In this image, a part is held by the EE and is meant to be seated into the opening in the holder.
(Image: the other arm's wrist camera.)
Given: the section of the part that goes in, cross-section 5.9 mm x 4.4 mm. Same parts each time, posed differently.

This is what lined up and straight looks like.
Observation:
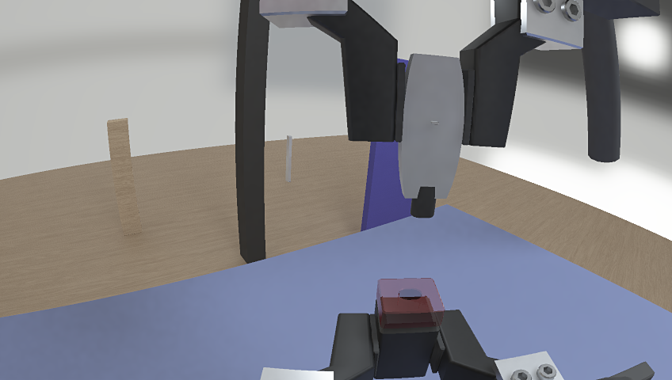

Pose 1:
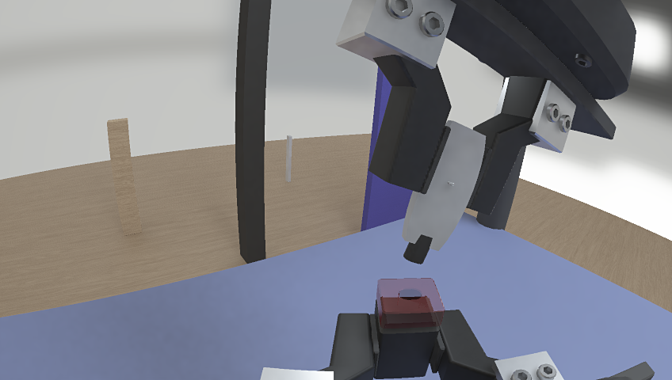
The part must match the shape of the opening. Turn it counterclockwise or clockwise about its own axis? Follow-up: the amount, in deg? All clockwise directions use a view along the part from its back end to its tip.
2.3° clockwise

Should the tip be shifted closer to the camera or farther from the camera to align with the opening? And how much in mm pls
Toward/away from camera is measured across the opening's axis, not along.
2.0 mm closer

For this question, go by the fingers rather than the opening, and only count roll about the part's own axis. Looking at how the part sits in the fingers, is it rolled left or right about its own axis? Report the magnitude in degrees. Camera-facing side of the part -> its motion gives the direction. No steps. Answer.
15.6° left

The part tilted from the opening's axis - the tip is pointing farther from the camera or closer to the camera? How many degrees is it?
13.5° closer

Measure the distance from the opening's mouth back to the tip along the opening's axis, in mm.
10.0

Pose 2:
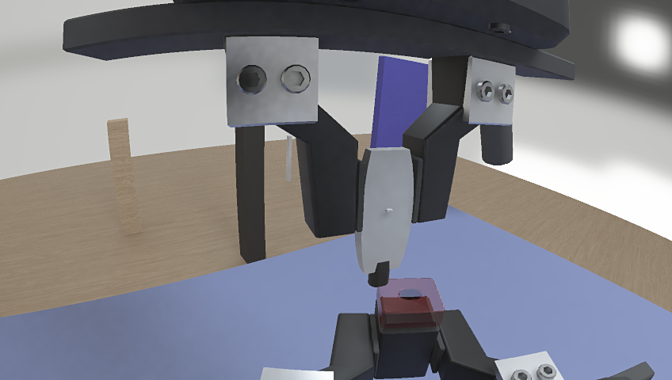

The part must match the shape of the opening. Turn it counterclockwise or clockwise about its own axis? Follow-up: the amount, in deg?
19.5° clockwise

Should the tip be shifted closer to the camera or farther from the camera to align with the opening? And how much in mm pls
0.6 mm closer

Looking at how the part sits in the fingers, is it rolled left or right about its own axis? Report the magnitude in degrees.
1.2° left

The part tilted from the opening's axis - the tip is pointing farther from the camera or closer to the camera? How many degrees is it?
2.4° closer

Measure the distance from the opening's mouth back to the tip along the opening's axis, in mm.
2.2

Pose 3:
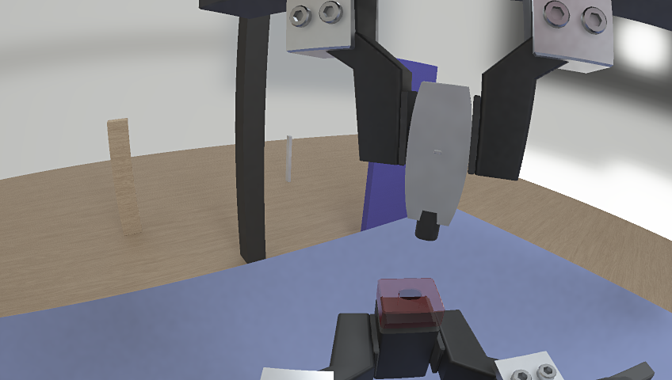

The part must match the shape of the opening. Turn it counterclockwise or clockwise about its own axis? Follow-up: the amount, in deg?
22.2° counterclockwise

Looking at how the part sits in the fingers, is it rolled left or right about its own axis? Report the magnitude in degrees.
3.0° right

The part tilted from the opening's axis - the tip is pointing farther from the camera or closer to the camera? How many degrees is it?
3.1° farther

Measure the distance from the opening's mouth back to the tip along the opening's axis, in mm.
18.3

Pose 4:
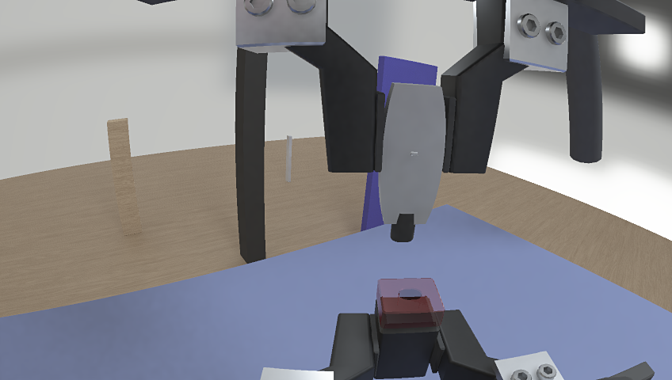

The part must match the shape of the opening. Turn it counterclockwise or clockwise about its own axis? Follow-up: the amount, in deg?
0.8° clockwise

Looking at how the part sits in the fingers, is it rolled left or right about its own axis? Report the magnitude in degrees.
2.5° left

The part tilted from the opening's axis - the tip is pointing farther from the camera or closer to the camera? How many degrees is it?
3.2° farther

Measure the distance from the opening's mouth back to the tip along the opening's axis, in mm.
17.8

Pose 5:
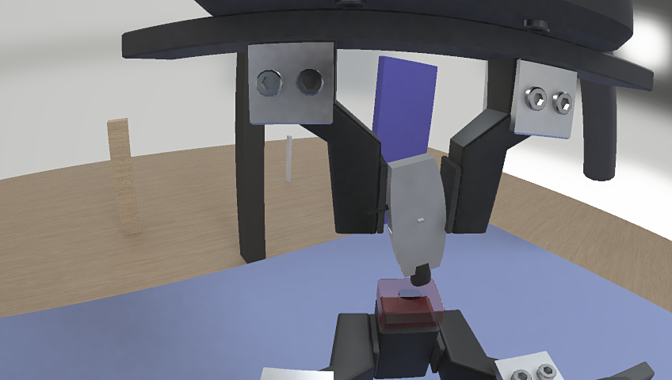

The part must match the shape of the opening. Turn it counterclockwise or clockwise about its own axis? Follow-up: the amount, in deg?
9.6° clockwise

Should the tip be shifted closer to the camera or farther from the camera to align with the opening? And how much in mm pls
3.9 mm closer

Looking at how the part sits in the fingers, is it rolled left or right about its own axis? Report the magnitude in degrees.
10.4° right

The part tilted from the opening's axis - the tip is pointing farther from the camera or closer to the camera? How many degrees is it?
10.9° farther

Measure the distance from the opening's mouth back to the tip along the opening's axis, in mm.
2.2

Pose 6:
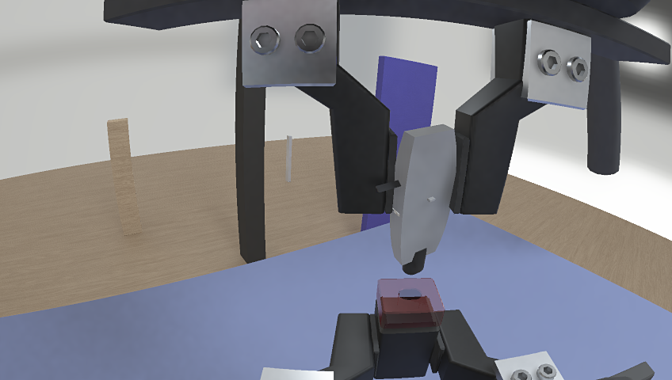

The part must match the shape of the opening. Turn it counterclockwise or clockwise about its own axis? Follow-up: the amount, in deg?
25.2° clockwise

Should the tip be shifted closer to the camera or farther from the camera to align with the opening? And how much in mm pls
1.9 mm farther

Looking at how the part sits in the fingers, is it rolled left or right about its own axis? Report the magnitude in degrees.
25.5° right

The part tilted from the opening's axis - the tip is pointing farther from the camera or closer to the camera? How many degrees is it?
11.3° farther

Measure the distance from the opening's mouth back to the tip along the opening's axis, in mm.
9.9

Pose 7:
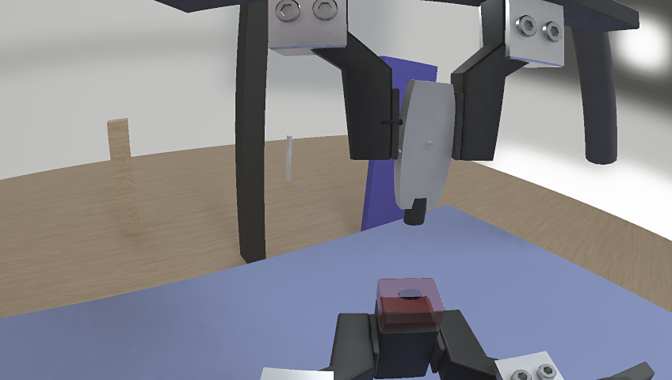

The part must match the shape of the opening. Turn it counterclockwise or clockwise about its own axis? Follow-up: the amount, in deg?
12.3° clockwise

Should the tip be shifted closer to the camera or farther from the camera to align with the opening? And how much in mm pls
7.6 mm closer

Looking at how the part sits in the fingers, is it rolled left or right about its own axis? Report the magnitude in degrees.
12.2° right

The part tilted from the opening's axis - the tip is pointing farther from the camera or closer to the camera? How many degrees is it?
1.5° farther

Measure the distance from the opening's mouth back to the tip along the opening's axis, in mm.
18.6
